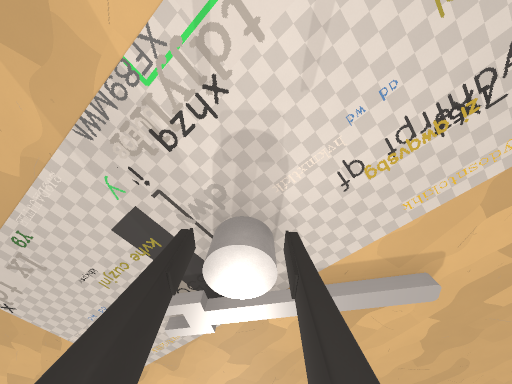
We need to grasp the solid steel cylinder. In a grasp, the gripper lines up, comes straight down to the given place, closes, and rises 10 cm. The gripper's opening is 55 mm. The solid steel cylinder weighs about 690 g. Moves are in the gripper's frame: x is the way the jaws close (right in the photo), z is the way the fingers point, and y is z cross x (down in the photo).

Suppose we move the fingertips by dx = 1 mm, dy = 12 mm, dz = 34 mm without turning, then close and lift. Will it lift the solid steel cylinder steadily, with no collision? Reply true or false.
false

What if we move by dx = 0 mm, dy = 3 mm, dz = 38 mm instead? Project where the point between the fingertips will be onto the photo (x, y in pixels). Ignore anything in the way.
(244, 211)

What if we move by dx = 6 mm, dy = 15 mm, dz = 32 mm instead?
(250, 228)

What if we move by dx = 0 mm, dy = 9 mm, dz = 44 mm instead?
(244, 214)

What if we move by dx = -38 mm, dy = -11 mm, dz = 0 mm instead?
(175, 222)

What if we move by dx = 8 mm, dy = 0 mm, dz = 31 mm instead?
(253, 213)

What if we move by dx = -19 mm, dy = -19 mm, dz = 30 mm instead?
(217, 189)

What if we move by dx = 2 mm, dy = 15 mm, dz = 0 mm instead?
(243, 257)
